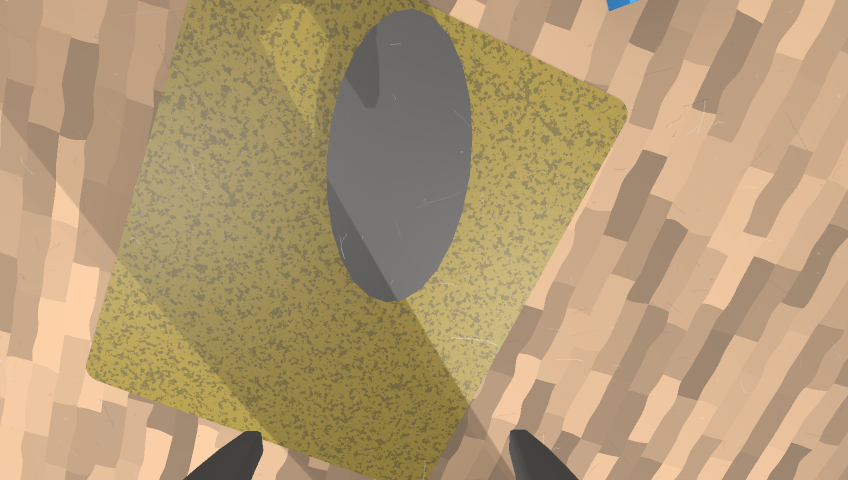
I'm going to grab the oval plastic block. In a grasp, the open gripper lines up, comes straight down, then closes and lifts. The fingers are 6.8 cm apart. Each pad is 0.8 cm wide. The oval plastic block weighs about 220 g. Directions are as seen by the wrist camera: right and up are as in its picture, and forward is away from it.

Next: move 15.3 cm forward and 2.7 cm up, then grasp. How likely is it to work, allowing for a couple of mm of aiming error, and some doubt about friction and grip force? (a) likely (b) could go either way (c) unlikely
c

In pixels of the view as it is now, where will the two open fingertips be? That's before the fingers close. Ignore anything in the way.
(348, 288) and (464, 288)
